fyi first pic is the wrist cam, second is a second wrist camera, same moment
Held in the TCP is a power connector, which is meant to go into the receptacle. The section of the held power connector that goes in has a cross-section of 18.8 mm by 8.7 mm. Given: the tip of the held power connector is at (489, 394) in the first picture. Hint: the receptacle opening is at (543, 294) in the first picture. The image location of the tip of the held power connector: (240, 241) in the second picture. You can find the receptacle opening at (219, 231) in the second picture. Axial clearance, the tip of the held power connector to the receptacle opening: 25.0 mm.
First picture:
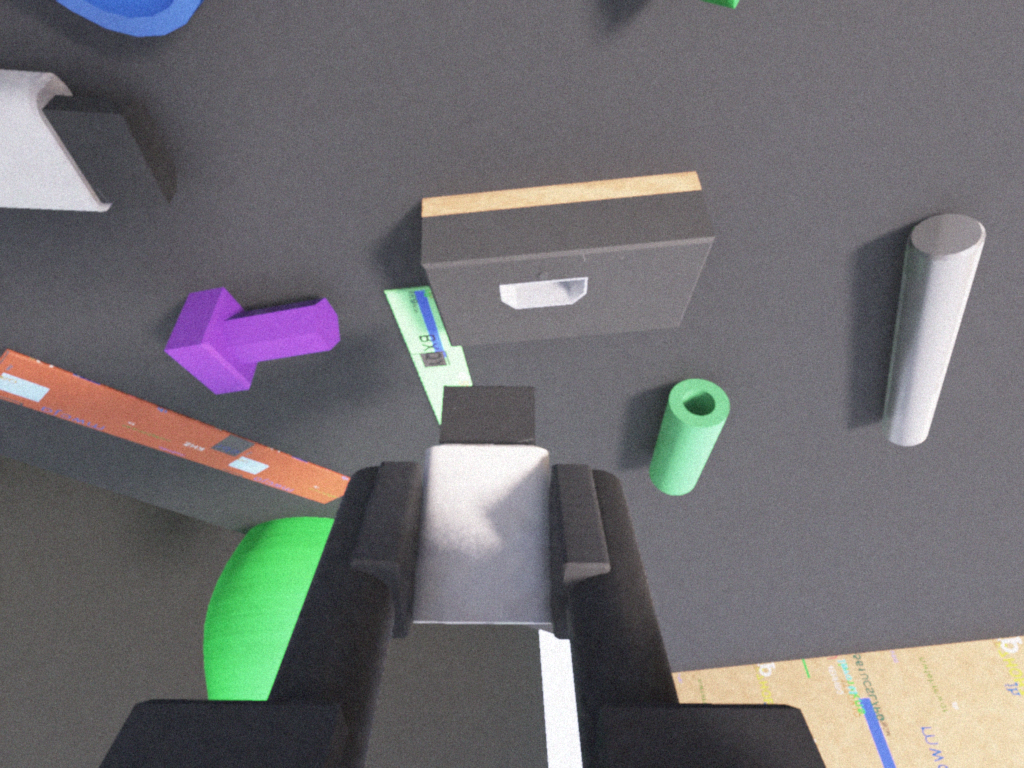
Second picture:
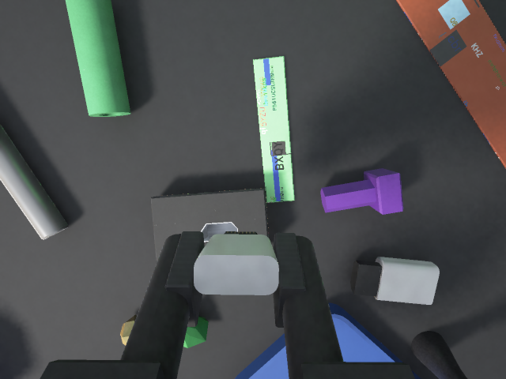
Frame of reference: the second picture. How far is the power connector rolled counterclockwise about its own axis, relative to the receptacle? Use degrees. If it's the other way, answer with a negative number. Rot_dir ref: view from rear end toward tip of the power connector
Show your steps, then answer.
Across its tip, its midline runs from (219, 240) to (261, 241)
Matched to the receptacle, that would run from (219, 242) to (261, 239)
So it's rolled about 5° clockwise
=> -5
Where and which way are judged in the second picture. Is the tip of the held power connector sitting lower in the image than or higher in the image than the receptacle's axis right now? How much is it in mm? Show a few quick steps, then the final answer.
Tip at (240, 241), receptacle at (219, 231)
Gap along the axis ≈ 25.0 mm
Pushed straight in, it lands at (245, 230)
Its miss has a component of 1.1 px up in the image
Scale that way ≈ 1.86 px/mm
Offset = 1.1 / 1.86 = 0.6 mm
=> 0.6 mm higher
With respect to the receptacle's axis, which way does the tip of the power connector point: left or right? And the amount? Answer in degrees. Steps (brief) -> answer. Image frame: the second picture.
Tip at (240, 241)
30 mm back along its center line: (238, 260)
If it were straight, that would be at (232, 260)
The difference has a component of 5.9 px right
At about 2.96 px/mm, that's 5.9 / 2.96 = 2.0 mm
Its rear end leans asin(2.0 / 30) = 4° that way, so its tip points left
=> 4° left
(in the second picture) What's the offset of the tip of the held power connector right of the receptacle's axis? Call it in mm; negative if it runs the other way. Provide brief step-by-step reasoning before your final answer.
Tip at (240, 241), receptacle at (219, 231)
Gap along the axis ≈ 25.0 mm
Pushed straight in, it lands at (245, 230)
Its miss has a component of 25.7 px right
Scale that way ≈ 1.86 px/mm
Offset = 25.7 / 1.86 = 13.8 mm
=> +13.8
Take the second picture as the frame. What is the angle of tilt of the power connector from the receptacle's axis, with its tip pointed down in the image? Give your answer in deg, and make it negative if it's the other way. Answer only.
0
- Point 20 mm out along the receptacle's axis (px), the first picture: (551, 369)
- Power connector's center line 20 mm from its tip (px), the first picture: (486, 486)
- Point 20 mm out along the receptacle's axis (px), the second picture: (212, 239)
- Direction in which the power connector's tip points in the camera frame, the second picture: [-0.02, -0.03, 1.00]
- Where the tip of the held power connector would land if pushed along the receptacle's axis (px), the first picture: (485, 298)
